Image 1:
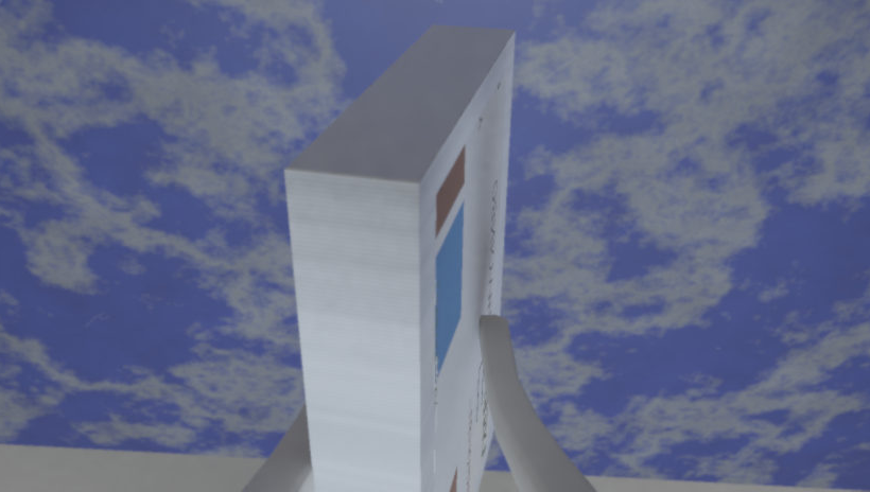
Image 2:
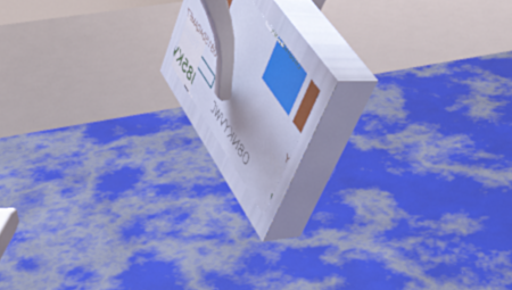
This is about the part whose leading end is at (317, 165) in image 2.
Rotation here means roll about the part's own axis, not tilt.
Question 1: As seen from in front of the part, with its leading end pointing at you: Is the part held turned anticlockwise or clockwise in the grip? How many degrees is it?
15.1 degrees clockwise
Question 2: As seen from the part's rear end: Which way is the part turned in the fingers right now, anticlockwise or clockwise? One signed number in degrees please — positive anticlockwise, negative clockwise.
15.1
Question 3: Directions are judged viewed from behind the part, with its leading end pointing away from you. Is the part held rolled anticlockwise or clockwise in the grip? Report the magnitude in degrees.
15.1 degrees anticlockwise
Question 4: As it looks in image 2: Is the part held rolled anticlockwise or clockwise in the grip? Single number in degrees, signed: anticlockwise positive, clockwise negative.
-15.1
